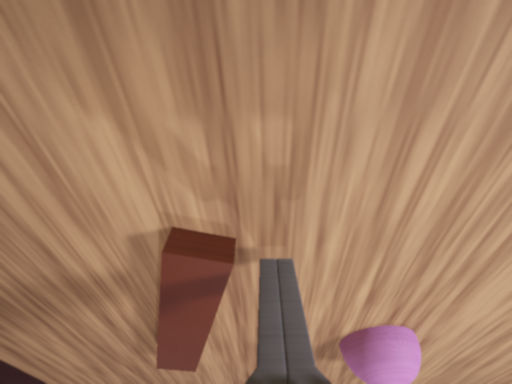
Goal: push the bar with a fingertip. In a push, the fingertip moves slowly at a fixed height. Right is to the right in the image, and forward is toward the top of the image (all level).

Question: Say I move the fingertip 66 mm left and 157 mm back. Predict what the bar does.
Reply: It slides along with almost no turn.
